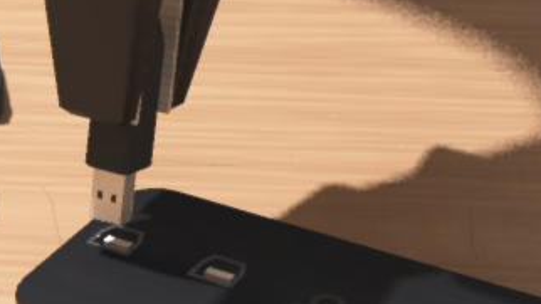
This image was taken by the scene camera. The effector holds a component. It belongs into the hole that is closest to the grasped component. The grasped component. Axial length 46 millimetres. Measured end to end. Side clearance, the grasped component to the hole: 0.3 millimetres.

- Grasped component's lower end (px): [112, 218]
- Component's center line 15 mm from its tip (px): [119, 152]
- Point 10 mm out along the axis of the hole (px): [117, 199]
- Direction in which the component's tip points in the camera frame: [-0.11, 0.99, 0.10]
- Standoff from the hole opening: 6.3 mm
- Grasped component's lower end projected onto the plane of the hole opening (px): [112, 242]
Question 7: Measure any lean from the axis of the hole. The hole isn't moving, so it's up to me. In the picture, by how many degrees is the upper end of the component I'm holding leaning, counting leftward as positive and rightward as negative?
-7°
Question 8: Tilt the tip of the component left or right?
Right
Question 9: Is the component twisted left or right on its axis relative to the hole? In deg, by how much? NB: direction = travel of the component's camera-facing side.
0°
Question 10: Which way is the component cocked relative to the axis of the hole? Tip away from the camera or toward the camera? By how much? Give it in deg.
13° toward
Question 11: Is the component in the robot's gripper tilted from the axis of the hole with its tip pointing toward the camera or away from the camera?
Toward
